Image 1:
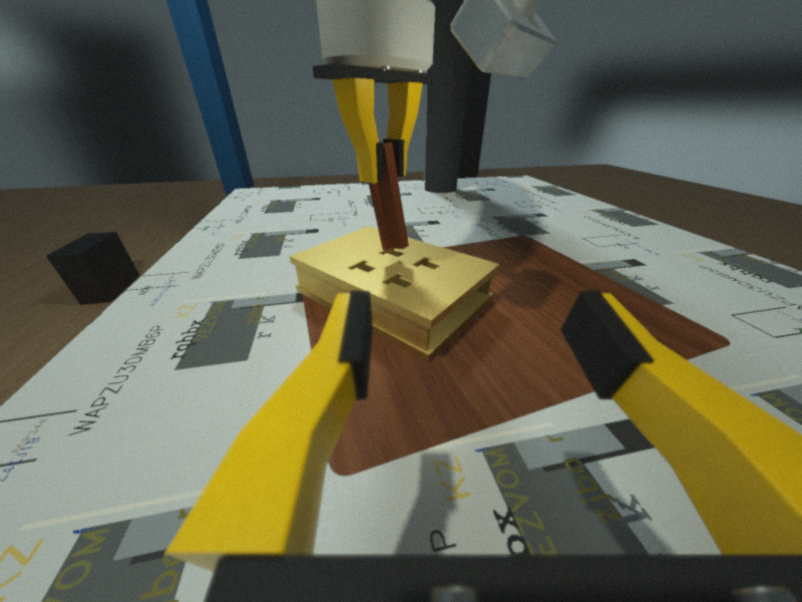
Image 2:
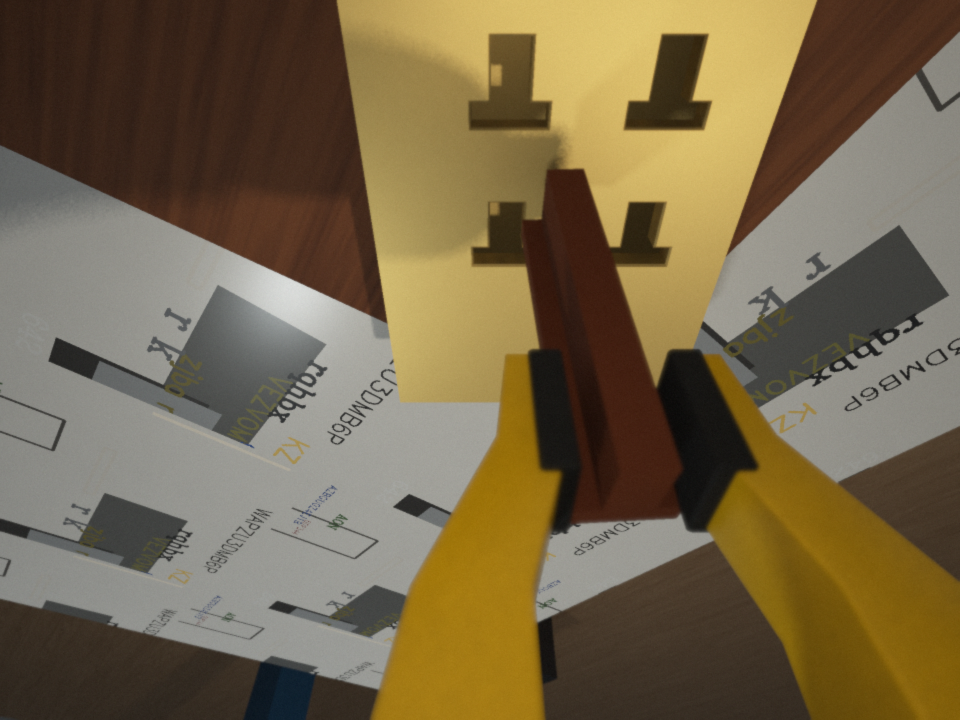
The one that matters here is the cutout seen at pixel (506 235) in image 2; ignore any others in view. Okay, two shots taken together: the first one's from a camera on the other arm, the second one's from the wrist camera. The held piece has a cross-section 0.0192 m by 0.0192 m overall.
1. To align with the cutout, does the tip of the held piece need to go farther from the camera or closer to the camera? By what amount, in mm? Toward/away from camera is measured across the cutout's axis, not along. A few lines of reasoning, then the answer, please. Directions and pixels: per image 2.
Image 2: tip at (560, 203), cutout at (506, 235)
Image 1: tip at (397, 246), cutout at (393, 252)
Let g be the gap along the axis, d the offset away from image 2's camera, and s the offset to the right in image 2
s ≈ 16.1 mm
In image 2 it looks -6.8 mm out along the axis: 0.45 g + 0.89 d - 0.1 s = -6.8
In image 1 it looks 4.7 mm out along the axis: 0.92 g + 0.19 d - 0.35 s = 4.7
Solving: g = 13.9 mm, d = -12.9 mm
So: 12.9 mm farther

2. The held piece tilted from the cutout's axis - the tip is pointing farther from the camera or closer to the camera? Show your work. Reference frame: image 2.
Tip at (560, 203)
50 mm back along its center line: (598, 351)
If it were straight, that would be at (591, 316)
The difference has a component of 38.1 px farther from the camera
At about 4.09 px/mm, that's 38.1 / 4.09 = 9.3 mm
Its back end leans asin(9.3 / 50) = 11° that way, so its tip points closer to the camera
So: closer

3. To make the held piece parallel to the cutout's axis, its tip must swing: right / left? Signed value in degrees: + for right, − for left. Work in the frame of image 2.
1

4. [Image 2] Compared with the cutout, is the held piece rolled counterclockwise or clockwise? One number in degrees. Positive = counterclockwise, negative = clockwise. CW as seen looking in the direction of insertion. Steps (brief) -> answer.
Across its tip, its midline runs from (523, 204) to (597, 202)
Matched to the cutout, that would run from (523, 204) to (597, 202)
So it's rolled about 0°
So: 0
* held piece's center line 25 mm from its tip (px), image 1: (392, 218)
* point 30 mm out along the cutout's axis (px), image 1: (392, 221)
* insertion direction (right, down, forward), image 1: [0.00, 0.83, 0.55]
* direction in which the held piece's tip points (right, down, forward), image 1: [0.18, 0.86, 0.48]
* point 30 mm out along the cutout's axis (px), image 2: (510, 290)
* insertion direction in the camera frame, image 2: [0.00, -0.67, 0.75]
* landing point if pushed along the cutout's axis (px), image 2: (554, 182)
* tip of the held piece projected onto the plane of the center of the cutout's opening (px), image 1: (397, 261)

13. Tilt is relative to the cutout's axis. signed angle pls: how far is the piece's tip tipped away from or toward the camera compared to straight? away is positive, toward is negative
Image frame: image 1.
-4°

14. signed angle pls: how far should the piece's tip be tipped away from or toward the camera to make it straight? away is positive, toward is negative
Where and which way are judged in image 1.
+4°
